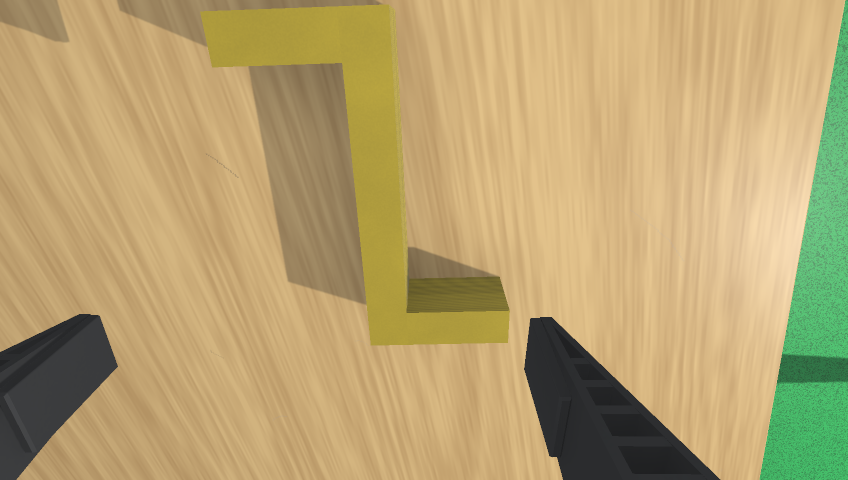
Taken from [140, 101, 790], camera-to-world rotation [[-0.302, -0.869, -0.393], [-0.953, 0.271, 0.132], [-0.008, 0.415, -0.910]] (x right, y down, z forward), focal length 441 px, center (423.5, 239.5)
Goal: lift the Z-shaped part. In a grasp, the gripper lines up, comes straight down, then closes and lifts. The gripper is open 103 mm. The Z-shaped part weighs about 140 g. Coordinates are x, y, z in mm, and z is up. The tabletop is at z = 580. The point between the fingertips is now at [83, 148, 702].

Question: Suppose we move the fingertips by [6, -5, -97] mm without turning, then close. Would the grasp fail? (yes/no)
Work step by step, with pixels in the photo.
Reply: Open fingertips: [257, 190] and [490, 191]
Their height above the table: 25 mm
Way in: clear.
The fingers overlap it by 8 mm from their tips.
Width at the pads: 18 mm
Once gripped, the pads press on it head-on.
Weight: about 140 g
Center of mass: [382, 191], 3 mm horizontally from the middle of where it's gripped
The pads can hold that.
Answer: no

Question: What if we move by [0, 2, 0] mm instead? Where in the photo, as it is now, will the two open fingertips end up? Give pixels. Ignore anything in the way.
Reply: [102, 343] and [517, 345]

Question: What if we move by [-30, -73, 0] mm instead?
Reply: [428, 364] and [838, 367]

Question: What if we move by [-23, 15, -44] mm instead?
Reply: [190, 323] and [473, 325]

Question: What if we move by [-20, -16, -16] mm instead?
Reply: [232, 344] and [583, 347]
